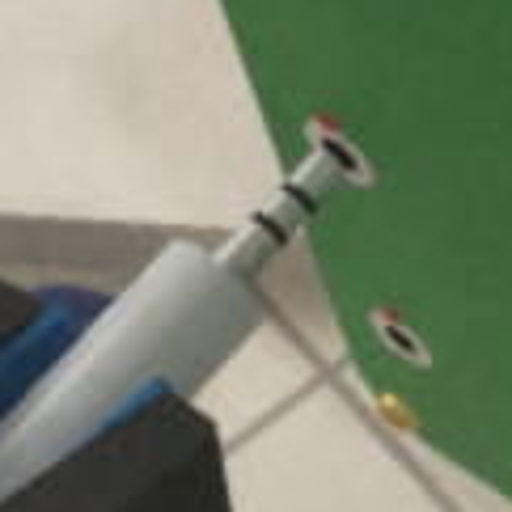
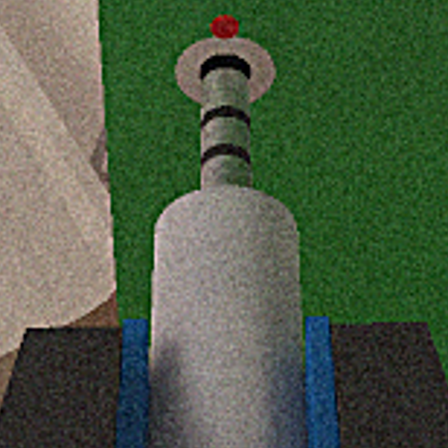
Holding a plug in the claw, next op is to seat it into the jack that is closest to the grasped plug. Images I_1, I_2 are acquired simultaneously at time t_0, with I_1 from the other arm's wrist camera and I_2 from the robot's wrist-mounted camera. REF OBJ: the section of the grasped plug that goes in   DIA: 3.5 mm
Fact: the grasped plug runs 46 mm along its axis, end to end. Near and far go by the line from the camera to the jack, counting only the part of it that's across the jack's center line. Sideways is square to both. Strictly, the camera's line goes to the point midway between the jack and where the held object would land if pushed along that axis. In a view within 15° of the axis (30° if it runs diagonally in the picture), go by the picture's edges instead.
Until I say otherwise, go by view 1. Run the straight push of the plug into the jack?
Yes. It's lined up and straight, so slide it straight in.
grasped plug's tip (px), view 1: x=333, y=160
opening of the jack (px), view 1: x=339, y=154
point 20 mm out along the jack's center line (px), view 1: x=173, y=330
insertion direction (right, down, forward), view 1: [0.58, -0.68, 0.45]
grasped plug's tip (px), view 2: x=225, y=79
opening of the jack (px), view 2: x=225, y=72
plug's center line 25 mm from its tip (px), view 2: x=227, y=381
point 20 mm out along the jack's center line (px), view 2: x=226, y=300
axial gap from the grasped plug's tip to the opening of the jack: 1 mm
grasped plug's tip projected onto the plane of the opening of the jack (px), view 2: x=225, y=72
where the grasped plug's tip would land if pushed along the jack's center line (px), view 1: x=339, y=154
